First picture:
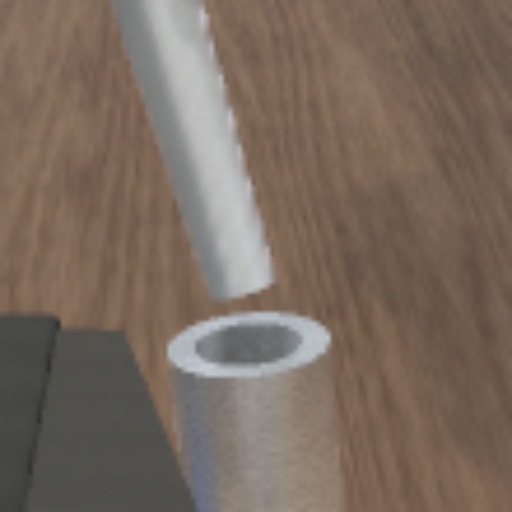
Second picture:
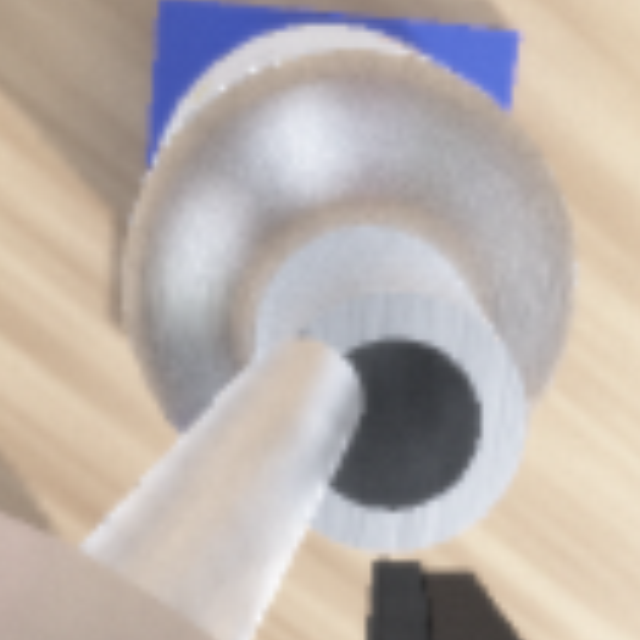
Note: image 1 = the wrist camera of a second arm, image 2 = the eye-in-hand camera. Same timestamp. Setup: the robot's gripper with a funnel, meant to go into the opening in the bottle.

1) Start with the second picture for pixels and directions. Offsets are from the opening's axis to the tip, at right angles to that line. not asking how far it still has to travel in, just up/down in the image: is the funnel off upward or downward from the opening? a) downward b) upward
b
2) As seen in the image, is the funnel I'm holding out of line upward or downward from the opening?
upward
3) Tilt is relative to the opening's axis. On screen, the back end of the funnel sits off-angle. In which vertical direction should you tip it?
Up
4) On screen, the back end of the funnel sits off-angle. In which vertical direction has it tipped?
Down
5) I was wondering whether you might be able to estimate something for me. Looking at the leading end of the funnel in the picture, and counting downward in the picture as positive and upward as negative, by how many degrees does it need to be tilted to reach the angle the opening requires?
+5°
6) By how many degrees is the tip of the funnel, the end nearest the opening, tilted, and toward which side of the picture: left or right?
15° to the right
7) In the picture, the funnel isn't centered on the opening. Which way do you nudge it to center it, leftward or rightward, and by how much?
Rightward, 7 mm
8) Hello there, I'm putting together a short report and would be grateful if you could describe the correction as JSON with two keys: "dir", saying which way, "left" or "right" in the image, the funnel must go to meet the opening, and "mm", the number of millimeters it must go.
{"dir": "right", "mm": 7}
